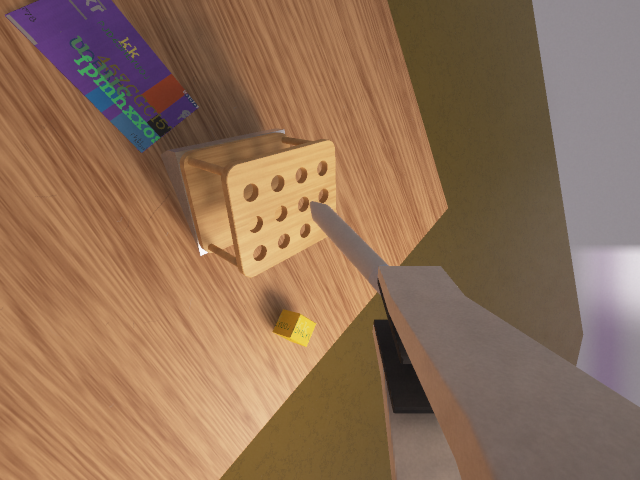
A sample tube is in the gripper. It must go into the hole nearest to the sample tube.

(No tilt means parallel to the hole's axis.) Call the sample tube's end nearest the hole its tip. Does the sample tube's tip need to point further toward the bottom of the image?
Yes
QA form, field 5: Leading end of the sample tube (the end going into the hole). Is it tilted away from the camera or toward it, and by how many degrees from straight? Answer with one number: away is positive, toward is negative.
6°
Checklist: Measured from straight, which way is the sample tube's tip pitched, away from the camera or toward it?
The tip is pitched 6° away from the camera.
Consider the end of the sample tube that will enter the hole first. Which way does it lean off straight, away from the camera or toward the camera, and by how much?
Away from the camera, 6°
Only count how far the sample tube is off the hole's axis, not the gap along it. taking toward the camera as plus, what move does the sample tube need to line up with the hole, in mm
+2.4 mm
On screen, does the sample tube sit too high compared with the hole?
Yes
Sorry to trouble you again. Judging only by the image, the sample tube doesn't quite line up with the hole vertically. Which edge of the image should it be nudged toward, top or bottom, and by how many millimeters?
Bottom, 4.8 mm
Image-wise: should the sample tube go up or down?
Down
